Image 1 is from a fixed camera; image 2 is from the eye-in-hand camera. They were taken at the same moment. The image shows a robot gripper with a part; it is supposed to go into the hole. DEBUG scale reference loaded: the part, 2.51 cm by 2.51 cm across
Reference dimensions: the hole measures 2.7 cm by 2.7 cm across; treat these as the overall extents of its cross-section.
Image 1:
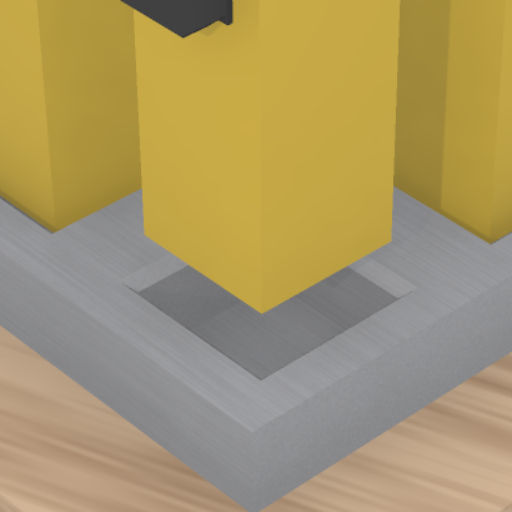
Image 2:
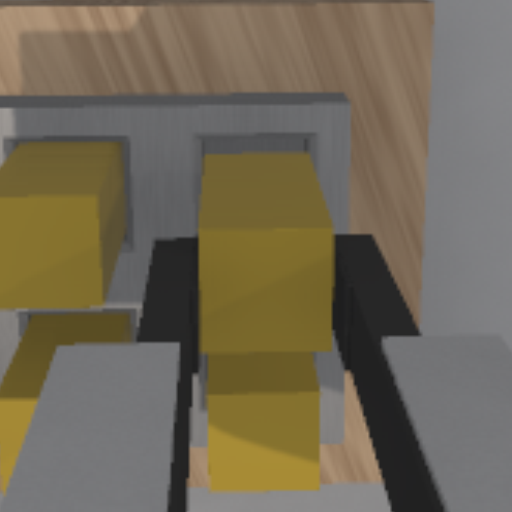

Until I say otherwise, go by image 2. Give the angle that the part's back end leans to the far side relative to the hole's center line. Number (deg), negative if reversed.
0
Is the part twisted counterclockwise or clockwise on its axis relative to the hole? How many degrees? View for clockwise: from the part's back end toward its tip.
0°
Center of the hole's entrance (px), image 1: [268, 284]
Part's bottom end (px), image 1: [267, 238]
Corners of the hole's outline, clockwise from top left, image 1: [137, 281], [273, 208], [398, 287], [261, 367]
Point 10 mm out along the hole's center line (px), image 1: [267, 229]
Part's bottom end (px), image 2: [257, 202]
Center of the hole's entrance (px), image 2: [255, 192]
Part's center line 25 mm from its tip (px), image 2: [260, 237]
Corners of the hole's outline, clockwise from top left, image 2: [201, 142], [309, 140], [308, 241], [203, 243]
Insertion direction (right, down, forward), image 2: [-0.04, -0.28, 0.96]
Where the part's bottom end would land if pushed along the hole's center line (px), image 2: [255, 192]
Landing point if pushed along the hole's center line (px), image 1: [268, 284]
